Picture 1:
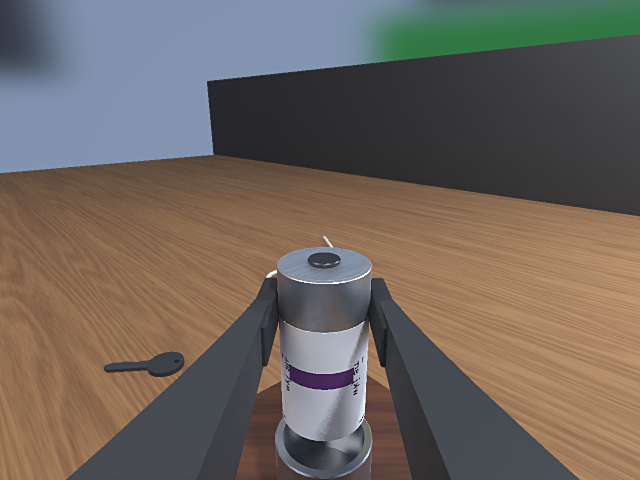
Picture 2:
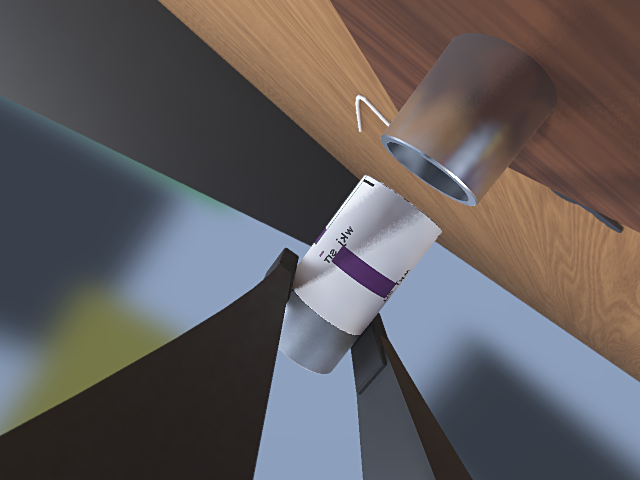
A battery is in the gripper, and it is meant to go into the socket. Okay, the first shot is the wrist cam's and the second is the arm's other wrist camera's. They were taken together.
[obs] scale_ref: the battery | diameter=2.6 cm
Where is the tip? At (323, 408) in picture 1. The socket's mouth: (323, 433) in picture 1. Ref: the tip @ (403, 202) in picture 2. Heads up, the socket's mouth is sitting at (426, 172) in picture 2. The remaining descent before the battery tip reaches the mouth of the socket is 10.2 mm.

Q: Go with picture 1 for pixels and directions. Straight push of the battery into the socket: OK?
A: Yes. It's lined up and straight, so guide it straight in.

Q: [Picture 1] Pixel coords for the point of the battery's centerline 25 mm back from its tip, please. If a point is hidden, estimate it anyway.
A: (323, 340)

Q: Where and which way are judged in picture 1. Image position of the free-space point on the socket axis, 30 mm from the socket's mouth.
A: (323, 355)

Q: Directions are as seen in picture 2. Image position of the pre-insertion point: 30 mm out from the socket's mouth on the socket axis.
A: (359, 259)

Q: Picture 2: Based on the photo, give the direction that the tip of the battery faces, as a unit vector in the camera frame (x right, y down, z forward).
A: [0.59, -0.80, -0.12]

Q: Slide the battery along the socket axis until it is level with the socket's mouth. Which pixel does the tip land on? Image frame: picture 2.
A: (426, 172)

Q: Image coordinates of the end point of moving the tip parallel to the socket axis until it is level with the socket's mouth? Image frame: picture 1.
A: (323, 433)
